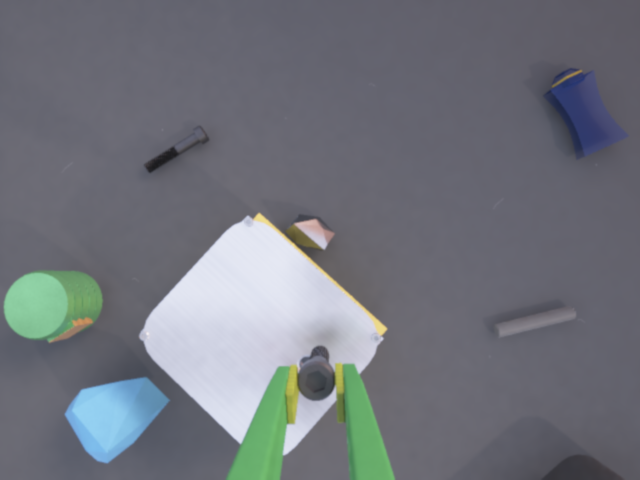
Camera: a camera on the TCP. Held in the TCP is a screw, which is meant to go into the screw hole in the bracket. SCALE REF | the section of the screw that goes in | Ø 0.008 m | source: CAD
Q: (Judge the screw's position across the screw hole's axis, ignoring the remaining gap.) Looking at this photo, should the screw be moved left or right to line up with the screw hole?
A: It should be moved left.

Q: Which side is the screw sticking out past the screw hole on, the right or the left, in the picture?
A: right

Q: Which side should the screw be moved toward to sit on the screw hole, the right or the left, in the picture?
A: left

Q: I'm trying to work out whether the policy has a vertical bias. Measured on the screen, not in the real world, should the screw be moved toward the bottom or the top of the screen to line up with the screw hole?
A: Bottom
